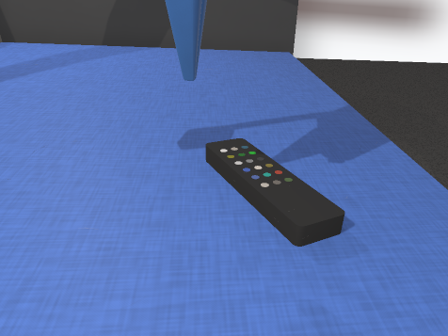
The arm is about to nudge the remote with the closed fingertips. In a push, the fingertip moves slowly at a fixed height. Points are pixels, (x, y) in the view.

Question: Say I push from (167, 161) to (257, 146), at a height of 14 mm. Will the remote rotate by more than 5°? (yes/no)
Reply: yes
